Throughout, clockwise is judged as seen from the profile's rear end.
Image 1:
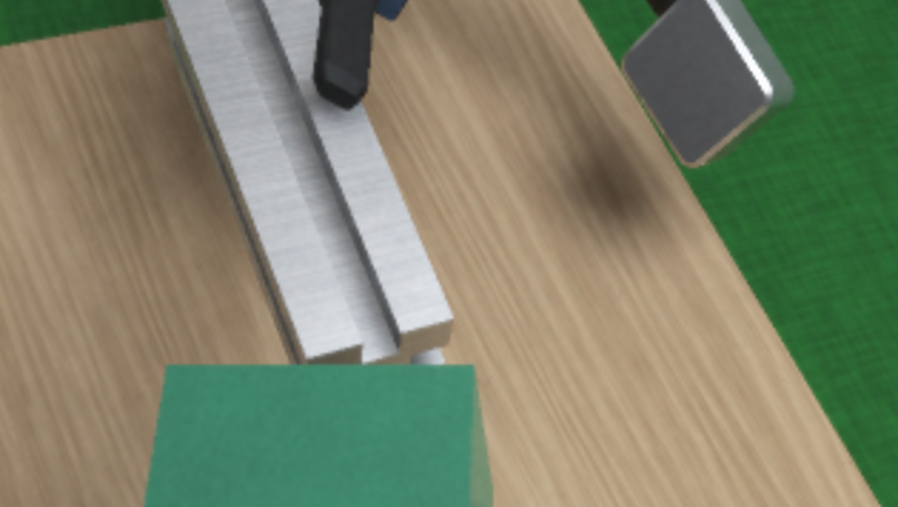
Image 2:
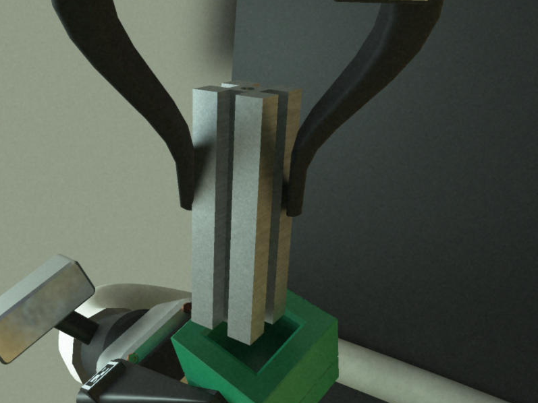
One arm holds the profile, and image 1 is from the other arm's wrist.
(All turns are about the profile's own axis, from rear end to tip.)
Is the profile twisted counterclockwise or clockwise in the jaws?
Clockwise
